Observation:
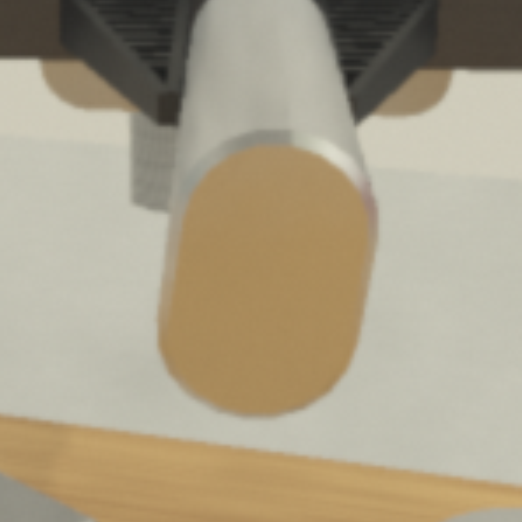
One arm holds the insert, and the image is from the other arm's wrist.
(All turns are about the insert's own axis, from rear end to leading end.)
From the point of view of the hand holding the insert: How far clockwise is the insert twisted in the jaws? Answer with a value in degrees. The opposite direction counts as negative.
-8
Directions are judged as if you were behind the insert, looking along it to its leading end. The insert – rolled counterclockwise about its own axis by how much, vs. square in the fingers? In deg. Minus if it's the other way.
+8
